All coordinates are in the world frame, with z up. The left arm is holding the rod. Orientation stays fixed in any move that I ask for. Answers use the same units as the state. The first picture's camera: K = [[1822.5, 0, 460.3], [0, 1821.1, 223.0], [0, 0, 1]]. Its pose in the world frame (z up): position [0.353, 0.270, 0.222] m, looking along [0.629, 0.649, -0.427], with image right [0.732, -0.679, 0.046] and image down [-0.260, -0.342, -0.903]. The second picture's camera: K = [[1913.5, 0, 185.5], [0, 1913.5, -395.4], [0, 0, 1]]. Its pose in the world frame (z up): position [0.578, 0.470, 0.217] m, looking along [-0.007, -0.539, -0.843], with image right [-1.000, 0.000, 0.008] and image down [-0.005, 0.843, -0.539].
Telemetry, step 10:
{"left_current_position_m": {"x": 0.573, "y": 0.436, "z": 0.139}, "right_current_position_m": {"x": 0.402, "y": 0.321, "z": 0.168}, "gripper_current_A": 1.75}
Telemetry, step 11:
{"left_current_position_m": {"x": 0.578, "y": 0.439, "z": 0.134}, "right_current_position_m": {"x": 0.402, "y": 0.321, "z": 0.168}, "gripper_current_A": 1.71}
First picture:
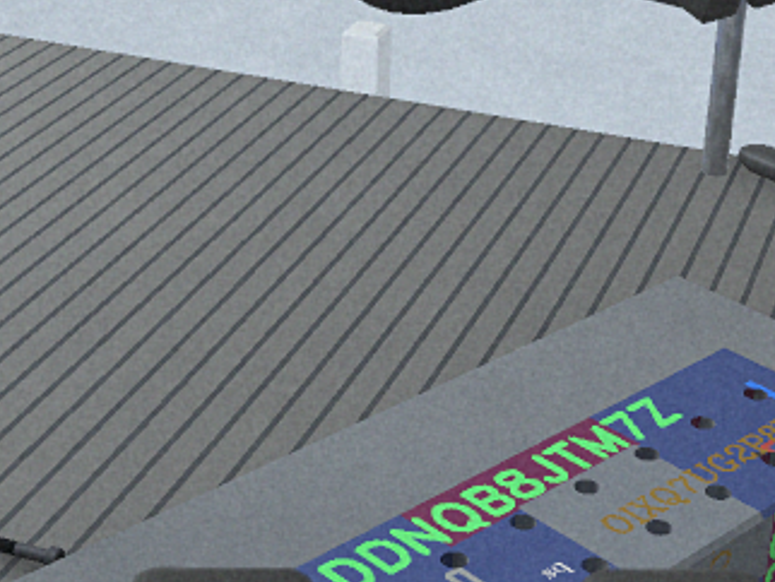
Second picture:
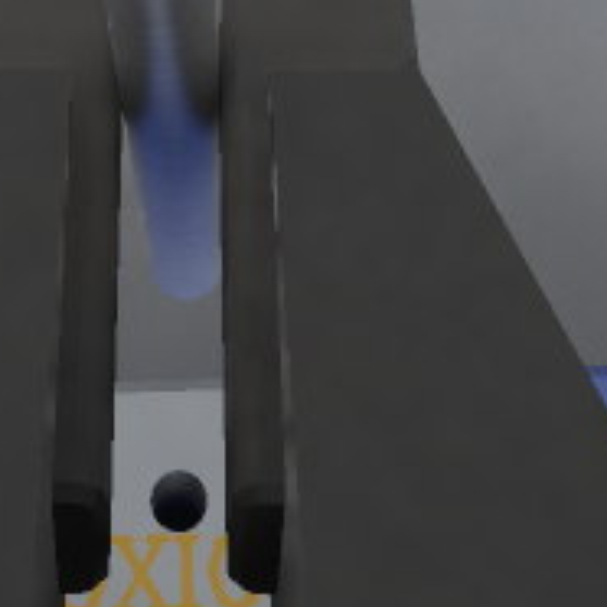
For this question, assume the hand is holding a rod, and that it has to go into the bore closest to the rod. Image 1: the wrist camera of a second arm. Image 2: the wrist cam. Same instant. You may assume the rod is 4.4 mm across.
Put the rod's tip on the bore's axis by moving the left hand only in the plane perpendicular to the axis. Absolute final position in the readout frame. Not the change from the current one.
{"x": 0.578, "y": 0.442, "z": 0.134}
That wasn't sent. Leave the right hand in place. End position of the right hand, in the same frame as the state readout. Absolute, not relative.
{"x": 0.402, "y": 0.321, "z": 0.168}
